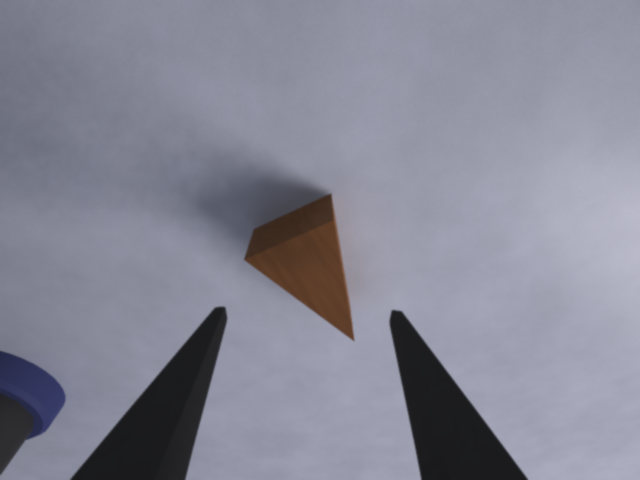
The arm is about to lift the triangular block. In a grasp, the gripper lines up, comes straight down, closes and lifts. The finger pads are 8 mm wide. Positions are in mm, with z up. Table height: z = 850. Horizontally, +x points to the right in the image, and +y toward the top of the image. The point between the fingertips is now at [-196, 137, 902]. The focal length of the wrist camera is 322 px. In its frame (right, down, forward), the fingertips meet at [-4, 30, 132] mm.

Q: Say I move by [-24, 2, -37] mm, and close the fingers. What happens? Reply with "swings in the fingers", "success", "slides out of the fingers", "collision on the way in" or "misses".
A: collision on the way in

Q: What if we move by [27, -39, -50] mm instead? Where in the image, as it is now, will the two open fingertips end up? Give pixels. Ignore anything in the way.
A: [301, 299] and [411, 301]

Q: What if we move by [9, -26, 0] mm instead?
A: [255, 354] and [402, 356]

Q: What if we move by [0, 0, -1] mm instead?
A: [227, 310] and [389, 314]

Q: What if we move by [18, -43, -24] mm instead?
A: [283, 337] and [406, 339]

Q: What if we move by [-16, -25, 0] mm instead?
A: [198, 352] and [348, 355]

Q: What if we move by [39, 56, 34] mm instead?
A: [325, 242] and [616, 250]
